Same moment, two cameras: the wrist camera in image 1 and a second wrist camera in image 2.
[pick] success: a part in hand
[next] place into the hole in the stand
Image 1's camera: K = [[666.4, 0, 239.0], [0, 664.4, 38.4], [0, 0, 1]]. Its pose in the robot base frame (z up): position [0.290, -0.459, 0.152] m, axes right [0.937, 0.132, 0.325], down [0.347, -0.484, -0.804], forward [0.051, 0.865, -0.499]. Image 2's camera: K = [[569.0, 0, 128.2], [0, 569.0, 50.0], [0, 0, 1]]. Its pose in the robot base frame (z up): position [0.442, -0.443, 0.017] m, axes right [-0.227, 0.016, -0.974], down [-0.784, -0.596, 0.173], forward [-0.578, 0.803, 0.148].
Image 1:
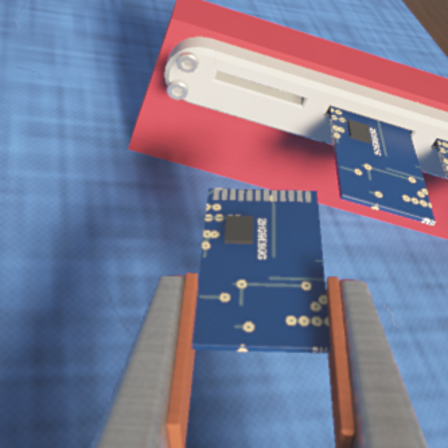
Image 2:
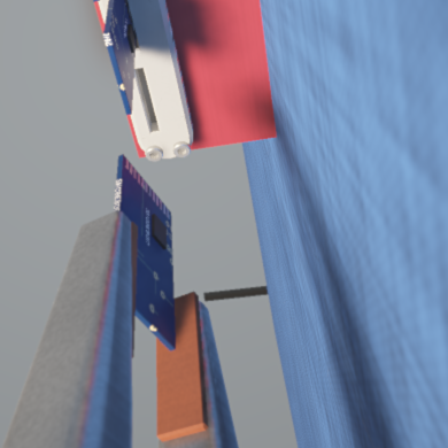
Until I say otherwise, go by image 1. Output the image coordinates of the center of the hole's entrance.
(259, 89)
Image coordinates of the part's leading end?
(262, 191)
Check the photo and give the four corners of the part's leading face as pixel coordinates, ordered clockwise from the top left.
(208, 187), (317, 189), (316, 194), (208, 192)
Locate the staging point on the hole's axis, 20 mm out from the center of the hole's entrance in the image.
(259, 132)
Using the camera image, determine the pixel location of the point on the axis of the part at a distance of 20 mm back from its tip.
(262, 256)
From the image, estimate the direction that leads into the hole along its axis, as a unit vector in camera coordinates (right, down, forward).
[0.04, -0.52, 0.86]
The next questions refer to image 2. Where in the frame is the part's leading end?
(145, 184)
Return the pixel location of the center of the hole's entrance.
(147, 101)
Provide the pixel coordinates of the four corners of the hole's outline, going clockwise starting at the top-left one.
(134, 70), (143, 68), (159, 131), (151, 133)
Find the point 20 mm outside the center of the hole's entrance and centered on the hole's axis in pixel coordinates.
(146, 138)
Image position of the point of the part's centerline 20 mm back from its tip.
(144, 240)
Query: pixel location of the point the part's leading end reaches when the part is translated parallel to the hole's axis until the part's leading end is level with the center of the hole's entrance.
(147, 98)
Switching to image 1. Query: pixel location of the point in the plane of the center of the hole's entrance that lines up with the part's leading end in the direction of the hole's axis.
(263, 91)
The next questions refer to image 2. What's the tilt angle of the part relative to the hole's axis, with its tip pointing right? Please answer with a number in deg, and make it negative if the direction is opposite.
0
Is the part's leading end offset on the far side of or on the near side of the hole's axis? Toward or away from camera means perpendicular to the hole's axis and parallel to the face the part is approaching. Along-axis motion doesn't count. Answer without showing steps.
Near side
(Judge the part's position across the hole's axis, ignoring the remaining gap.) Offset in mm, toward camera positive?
1.3 mm
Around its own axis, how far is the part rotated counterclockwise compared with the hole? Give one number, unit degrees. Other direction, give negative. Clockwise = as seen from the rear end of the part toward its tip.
+20
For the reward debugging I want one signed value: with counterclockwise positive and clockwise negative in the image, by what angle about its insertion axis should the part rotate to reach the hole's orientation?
-20°
